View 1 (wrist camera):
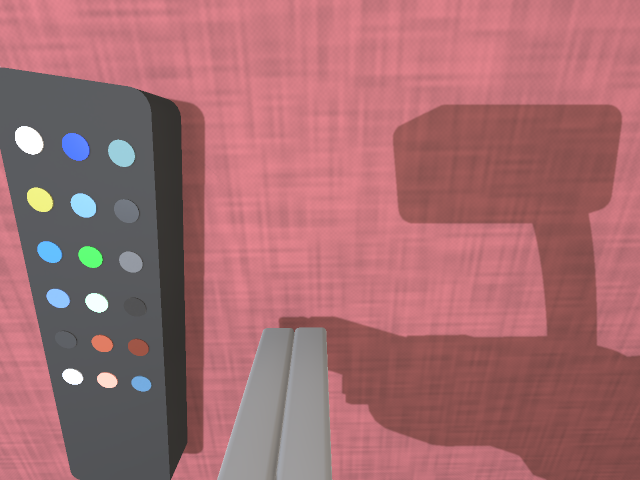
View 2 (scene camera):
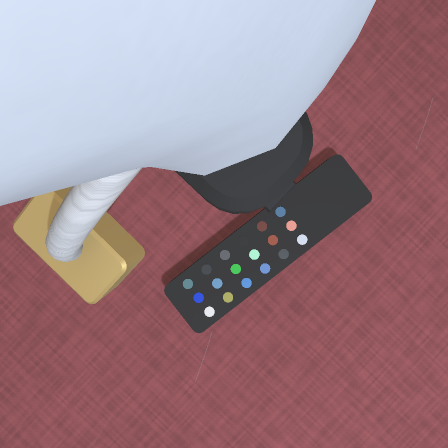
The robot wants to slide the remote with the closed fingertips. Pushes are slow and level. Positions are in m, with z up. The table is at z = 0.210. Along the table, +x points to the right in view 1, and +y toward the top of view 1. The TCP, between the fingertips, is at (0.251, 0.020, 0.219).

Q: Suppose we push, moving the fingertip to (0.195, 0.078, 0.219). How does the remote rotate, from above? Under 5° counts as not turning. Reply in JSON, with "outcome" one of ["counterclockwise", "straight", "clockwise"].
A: {"outcome": "counterclockwise"}

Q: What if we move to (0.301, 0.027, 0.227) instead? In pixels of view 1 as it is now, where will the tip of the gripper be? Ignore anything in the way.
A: (442, 347)

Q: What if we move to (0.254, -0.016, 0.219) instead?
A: (305, 418)
